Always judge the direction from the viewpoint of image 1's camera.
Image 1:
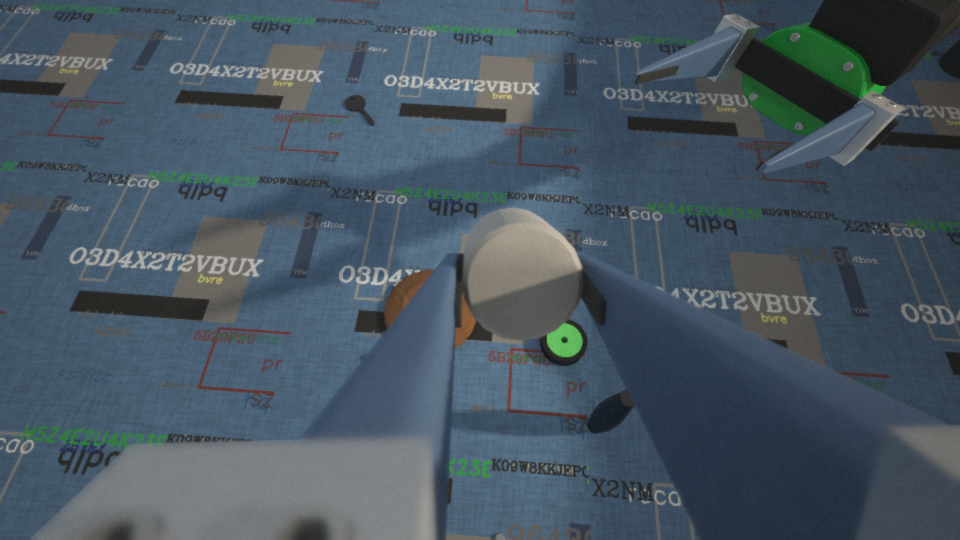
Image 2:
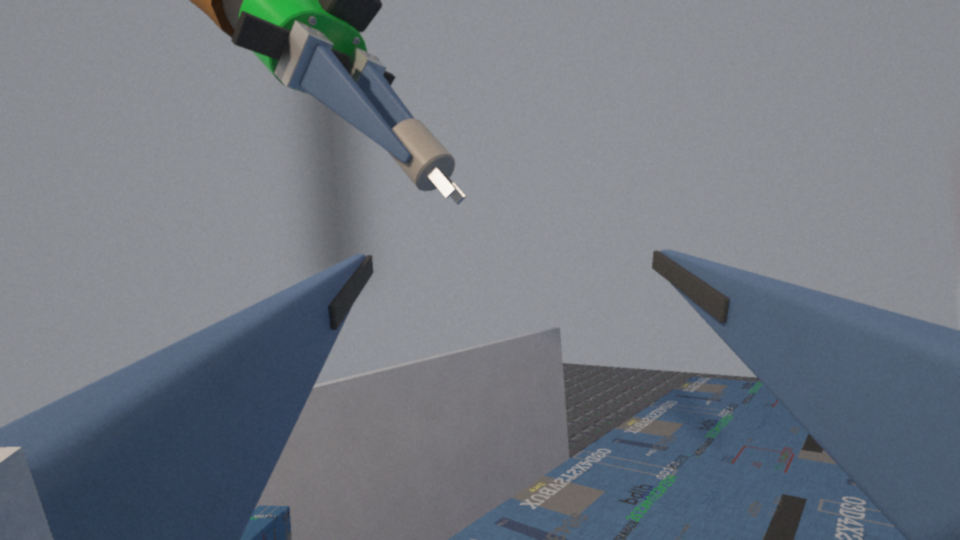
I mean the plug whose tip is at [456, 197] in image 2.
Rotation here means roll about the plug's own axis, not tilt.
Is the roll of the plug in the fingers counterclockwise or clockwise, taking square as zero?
Counterclockwise
